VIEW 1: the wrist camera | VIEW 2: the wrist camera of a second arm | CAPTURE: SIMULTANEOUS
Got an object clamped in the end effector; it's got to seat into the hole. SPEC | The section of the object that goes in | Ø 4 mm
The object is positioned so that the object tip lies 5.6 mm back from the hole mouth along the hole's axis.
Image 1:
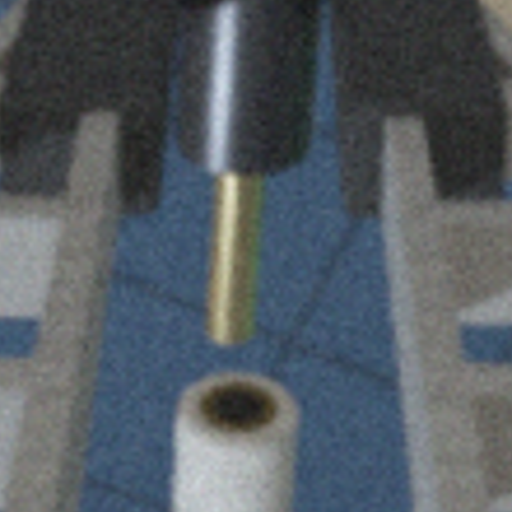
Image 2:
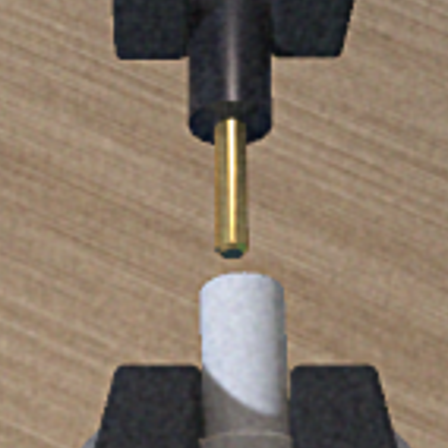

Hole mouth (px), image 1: (238, 407)
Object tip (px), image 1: (229, 334)
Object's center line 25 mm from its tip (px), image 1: (248, 58)
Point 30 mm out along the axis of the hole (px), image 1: (256, 71)
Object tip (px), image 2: (232, 254)
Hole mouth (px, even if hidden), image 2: (242, 289)
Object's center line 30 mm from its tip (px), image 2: (229, 44)
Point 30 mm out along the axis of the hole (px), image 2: (235, 76)
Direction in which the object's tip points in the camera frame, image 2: [0.02, 0.92, -0.40]
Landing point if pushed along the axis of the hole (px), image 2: (233, 296)
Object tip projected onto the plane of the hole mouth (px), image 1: (226, 392)
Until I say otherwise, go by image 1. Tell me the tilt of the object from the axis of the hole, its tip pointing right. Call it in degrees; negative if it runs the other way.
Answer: -1
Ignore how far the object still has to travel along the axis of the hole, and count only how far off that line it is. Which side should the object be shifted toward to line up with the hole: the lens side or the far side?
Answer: the lens side
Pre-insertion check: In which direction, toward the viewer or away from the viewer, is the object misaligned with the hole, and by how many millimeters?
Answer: Away from the viewer, 1.8 mm
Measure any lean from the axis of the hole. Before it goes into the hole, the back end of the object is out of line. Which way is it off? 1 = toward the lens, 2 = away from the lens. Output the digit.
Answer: 1
